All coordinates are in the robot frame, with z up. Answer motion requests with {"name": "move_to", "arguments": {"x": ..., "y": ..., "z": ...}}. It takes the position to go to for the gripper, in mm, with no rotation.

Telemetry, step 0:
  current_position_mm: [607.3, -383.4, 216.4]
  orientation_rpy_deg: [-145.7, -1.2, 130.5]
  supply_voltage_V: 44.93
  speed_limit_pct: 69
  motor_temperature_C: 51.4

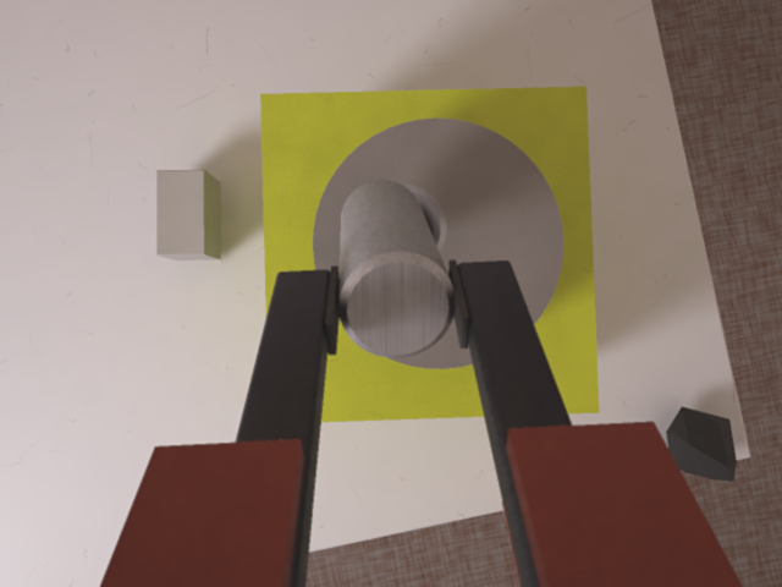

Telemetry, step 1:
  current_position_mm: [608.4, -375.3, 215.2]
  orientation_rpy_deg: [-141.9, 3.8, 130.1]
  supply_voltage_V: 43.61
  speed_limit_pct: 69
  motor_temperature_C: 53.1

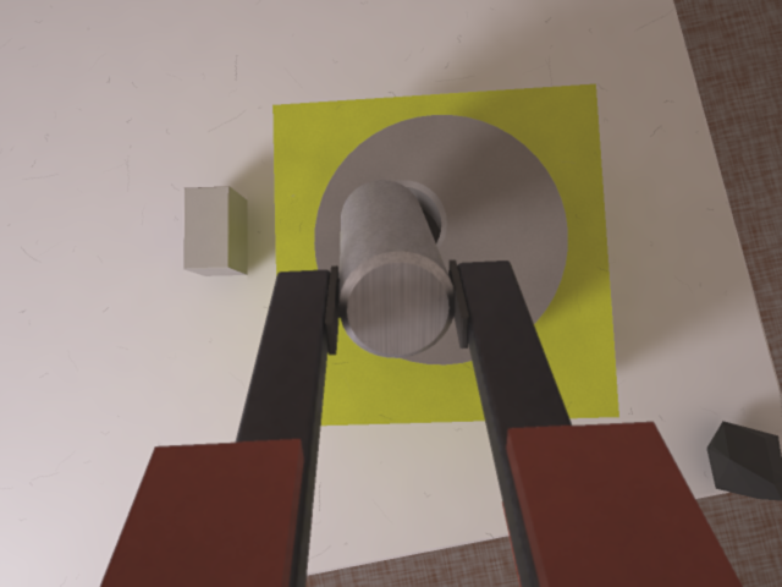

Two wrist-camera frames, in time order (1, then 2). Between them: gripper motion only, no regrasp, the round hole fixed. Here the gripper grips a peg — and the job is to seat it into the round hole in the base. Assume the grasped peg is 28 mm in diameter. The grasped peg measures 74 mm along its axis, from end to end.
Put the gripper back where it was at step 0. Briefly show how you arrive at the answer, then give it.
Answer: Now at [608.4, -375.3, 215.2]
Move by [-1.1, -8.1, 1.2]
x: 608.4 - 1.1 = 607.3
y: -375.3 - 8.1 = -383.4
z: 215.2 + 1.2 = 216.4
Final answer: {"name": "move_to", "arguments": {"x": 607.3, "y": -383.4, "z": 216.4}}
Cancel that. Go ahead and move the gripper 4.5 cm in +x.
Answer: {"name": "move_to", "arguments": {"x": 653.4, "y": -375.3, "z": 215.2}}
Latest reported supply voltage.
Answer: 43.61 V
